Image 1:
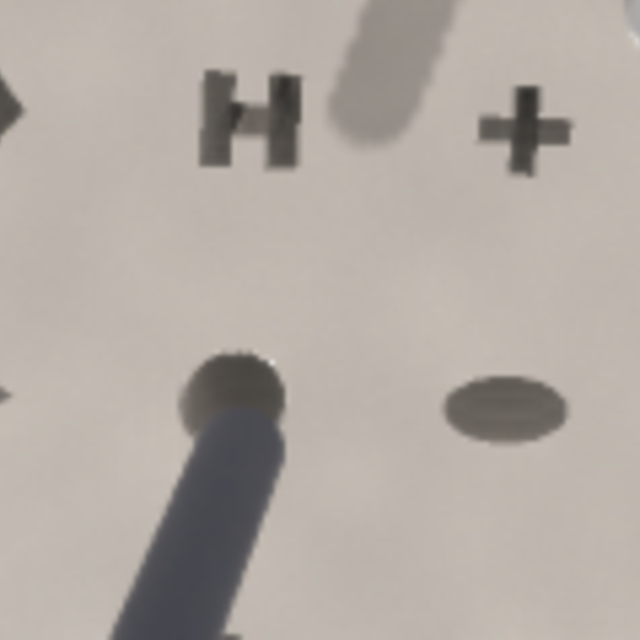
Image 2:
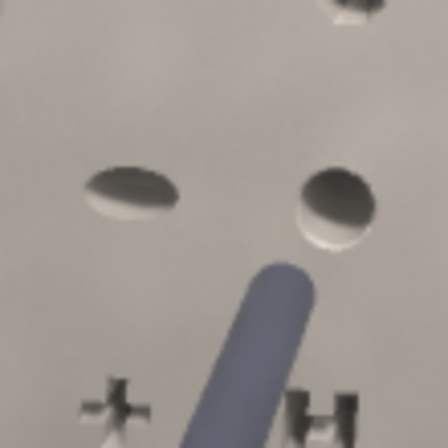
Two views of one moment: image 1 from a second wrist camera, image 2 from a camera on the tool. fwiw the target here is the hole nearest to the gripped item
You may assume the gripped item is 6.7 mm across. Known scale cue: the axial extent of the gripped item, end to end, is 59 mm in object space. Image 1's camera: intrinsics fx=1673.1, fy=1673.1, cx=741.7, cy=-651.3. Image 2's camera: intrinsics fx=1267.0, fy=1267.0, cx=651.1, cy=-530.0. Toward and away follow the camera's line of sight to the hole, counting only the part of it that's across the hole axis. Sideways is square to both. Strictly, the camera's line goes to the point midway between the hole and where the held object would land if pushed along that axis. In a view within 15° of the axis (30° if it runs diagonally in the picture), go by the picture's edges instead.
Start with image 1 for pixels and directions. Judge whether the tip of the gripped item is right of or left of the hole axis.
Right
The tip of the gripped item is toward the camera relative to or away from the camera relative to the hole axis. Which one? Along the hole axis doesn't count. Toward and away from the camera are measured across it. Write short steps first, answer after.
Image 1: tip at (240,451), hole at (233,402)
Image 2: tip at (281,296), hole at (335,208)
Let g be the gap along the axis, d the offset away from image 1's camera, and s the offset to the right in image 1
s ≈ 1.7 mm
In image 1 it looks 2.8 mm out along the axis: 0.59 g + 0.8 d - 0.01 s = 2.8
In image 2 it looks 8.5 mm out along the axis: 0.53 g - 0.84 d + 0.06 s = 8.5
Solving: g = 9.9 mm, d = -3.8 mm
Answer: Toward
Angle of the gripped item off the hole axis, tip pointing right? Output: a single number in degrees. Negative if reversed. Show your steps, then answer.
Tip at (240,451)
10 mm back along its center line: (200,551)
If it were straight, that would be at (205,555)
The difference has a component of 5.7 px left
At about 14.71 px/mm, that's 5.7 / 14.71 = 0.4 mm
Its rear end leans asin(0.4 / 10) = 2° that way, so its tip points right
Answer: +2
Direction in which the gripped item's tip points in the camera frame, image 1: [-0.03, -0.02, 1.00]
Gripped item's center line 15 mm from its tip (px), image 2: (235,414)
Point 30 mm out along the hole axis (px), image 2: (243,419)
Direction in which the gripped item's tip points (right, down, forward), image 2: [-0.03, -0.02, 1.00]
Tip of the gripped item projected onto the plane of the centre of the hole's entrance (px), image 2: (308,236)
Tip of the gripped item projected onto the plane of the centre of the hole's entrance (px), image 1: (269,365)
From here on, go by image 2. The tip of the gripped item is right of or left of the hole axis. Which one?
Left
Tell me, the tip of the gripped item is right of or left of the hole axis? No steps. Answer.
Left
